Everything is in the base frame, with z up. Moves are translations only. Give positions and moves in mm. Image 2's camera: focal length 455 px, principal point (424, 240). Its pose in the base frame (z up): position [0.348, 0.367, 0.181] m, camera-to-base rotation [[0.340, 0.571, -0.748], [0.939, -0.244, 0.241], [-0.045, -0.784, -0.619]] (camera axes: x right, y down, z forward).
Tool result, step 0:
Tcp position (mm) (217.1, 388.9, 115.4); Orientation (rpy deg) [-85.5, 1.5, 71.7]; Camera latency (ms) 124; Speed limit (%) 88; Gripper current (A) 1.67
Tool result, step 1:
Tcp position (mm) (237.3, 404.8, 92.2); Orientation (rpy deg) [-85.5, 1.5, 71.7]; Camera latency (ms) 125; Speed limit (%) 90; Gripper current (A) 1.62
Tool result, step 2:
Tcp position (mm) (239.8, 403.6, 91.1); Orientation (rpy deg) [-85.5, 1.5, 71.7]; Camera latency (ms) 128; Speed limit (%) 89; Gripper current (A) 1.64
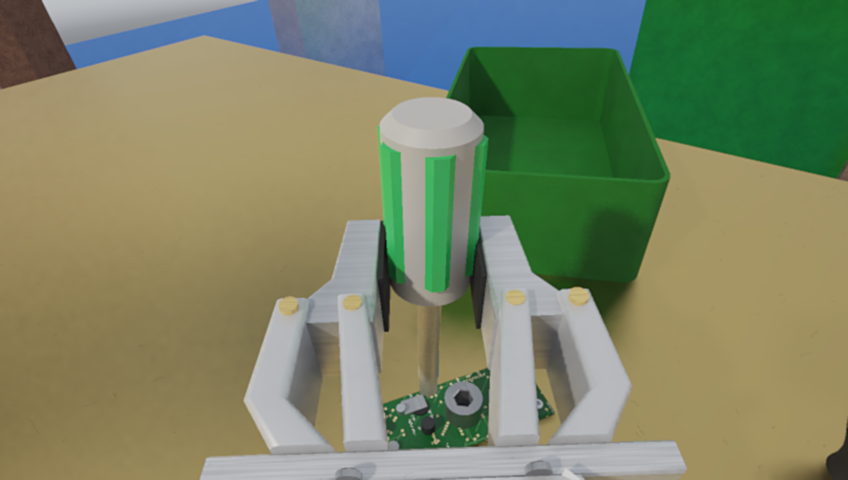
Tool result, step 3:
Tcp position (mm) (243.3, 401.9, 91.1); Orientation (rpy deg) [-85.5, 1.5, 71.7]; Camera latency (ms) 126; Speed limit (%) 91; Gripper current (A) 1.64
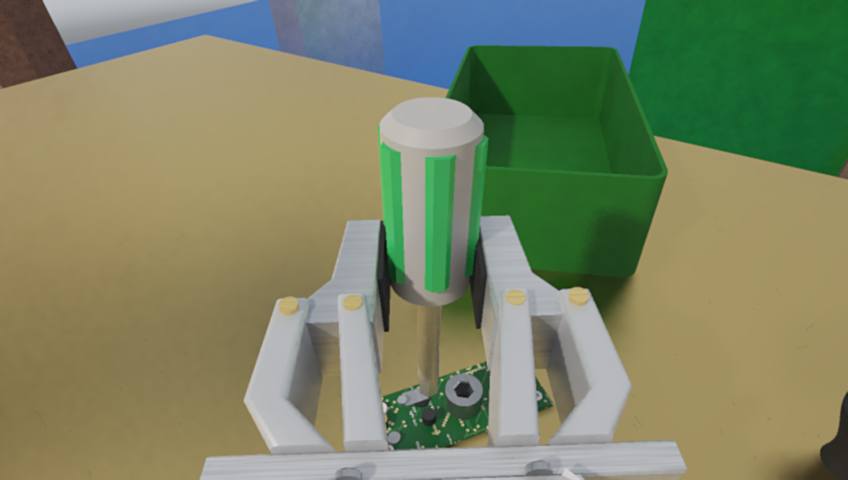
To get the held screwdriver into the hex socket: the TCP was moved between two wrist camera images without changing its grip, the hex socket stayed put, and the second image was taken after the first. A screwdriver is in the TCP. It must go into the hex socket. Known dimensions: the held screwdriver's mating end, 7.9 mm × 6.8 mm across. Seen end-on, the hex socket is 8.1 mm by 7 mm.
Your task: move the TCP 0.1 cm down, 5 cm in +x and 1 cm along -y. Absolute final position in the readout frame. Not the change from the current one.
(293.3, 391.9, 90.1)

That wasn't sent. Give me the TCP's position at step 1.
(237.3, 404.8, 92.2)

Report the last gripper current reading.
1.64 A

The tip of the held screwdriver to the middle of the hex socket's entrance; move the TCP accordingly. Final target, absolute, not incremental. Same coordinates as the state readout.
(242.1, 417.8, 80.6)
